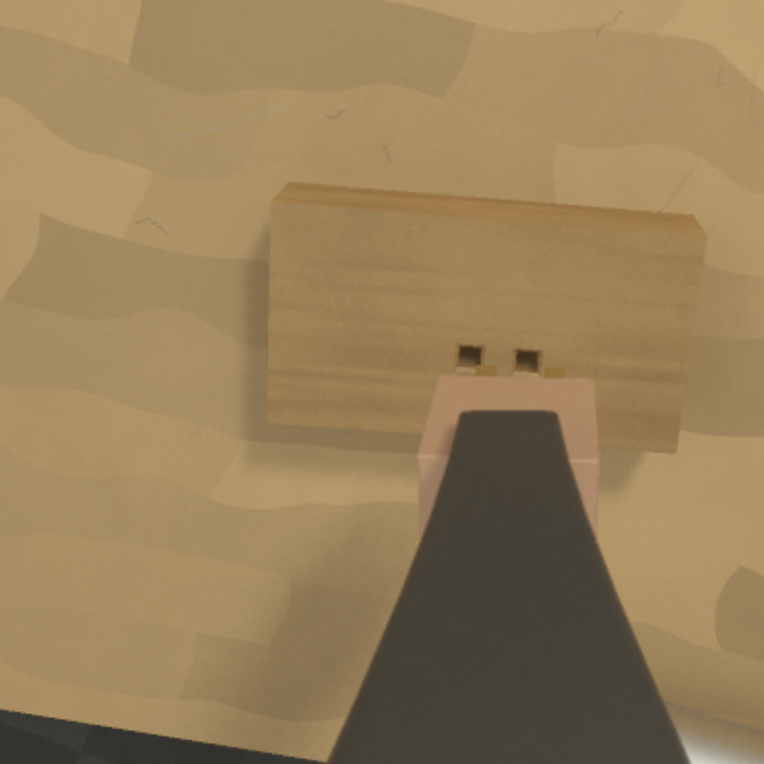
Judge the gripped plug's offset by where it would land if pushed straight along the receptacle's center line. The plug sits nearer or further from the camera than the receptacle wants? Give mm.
Nearer, 10 mm.
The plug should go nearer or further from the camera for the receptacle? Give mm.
Further, 10 mm.
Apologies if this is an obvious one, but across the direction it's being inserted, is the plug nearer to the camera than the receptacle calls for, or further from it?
nearer
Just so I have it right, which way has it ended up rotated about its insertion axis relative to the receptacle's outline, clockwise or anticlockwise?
Anticlockwise
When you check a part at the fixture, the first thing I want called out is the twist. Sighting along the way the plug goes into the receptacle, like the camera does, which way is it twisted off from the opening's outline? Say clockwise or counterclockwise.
counterclockwise
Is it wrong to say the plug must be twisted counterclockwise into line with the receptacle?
Yes
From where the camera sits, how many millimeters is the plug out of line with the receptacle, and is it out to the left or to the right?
4 mm, to the right
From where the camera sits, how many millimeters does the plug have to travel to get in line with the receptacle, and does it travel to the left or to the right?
4 mm, to the left
